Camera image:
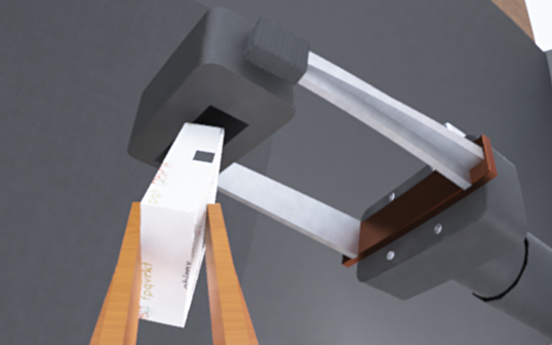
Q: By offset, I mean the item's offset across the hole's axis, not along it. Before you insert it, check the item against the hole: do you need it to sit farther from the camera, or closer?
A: Closer
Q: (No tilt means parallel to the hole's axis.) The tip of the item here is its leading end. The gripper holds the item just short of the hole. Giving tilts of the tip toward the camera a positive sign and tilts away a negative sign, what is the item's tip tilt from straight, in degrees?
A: -29°
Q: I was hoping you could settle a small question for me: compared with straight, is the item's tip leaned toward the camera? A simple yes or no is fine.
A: No
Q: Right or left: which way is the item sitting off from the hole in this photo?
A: right
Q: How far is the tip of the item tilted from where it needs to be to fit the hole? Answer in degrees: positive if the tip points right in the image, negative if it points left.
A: +6°
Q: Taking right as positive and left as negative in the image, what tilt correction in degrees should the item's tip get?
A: -6°
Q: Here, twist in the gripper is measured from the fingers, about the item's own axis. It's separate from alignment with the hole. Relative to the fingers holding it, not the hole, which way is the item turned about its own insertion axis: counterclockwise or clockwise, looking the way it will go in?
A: Clockwise
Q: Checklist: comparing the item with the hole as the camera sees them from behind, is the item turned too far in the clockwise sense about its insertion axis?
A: No
